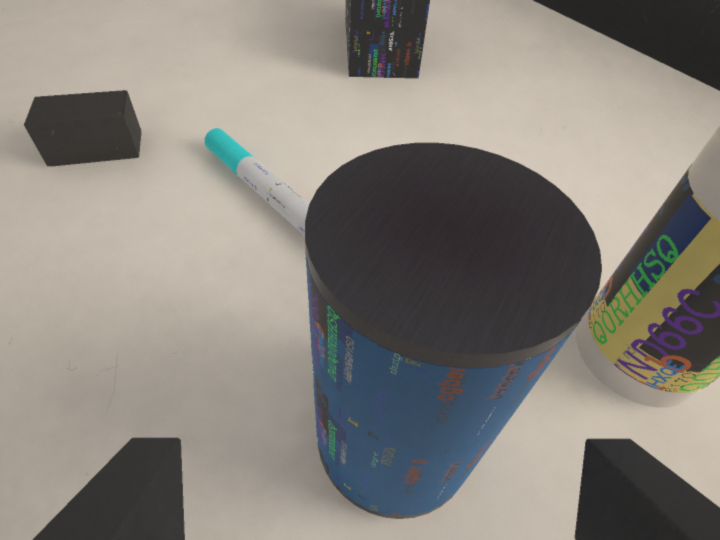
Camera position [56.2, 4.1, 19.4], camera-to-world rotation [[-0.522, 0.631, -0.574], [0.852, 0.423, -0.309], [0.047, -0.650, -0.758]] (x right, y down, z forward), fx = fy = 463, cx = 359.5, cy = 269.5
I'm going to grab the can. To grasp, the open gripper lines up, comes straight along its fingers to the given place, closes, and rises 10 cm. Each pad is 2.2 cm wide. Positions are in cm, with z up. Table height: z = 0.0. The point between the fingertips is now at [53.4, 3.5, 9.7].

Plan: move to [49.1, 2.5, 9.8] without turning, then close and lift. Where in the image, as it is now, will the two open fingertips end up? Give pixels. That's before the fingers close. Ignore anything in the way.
[278, 311] and [581, 315]

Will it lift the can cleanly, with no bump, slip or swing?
Yes

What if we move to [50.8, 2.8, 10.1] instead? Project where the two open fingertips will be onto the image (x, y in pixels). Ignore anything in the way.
[239, 362] and [580, 365]

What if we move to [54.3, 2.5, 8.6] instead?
[126, 517] and [499, 515]

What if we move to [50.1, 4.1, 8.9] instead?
[311, 390] and [622, 392]

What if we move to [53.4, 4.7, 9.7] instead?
[229, 528] and [640, 525]

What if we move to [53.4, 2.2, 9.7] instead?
[136, 450] and [515, 450]

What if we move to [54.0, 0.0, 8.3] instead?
[67, 442] and [401, 443]

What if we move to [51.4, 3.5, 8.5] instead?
[258, 429] and [580, 429]
